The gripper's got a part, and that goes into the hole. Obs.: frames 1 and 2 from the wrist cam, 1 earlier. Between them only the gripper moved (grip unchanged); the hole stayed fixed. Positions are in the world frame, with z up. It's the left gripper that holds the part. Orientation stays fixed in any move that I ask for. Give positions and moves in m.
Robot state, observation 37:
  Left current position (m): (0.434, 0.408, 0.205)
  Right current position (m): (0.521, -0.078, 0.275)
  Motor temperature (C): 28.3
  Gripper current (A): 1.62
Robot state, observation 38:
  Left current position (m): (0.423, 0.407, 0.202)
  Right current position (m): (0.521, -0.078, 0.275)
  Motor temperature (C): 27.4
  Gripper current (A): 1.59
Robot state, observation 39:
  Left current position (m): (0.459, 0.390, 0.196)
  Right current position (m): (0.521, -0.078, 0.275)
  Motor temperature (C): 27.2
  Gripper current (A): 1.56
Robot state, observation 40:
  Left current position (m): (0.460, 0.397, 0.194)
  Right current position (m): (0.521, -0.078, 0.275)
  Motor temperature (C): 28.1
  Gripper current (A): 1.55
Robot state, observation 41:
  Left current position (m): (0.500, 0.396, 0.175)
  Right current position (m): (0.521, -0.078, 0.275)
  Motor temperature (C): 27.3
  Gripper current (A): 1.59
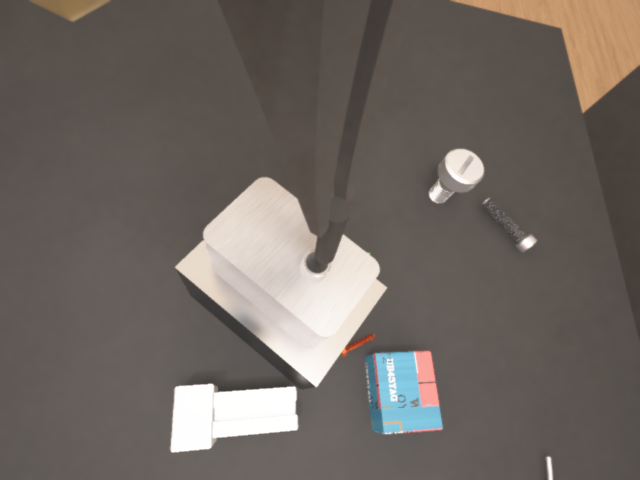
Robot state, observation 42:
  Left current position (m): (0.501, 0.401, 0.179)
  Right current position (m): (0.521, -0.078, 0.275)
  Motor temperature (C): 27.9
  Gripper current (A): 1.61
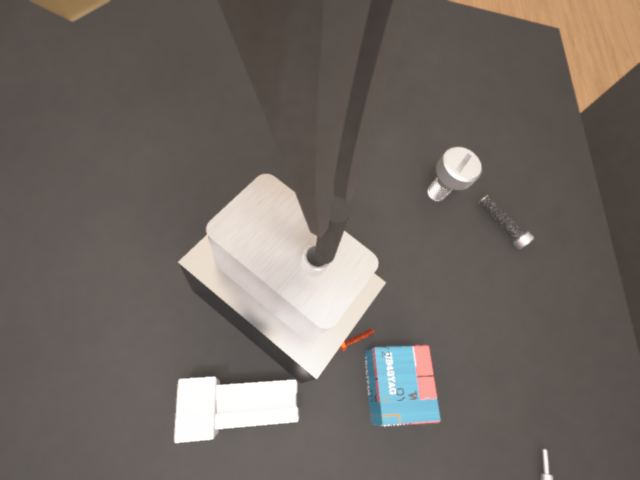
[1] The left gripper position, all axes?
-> (0.501, 0.401, 0.179)

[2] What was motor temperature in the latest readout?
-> 27.9 C

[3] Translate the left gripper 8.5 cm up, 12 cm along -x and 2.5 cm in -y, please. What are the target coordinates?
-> (0.381, 0.376, 0.264)
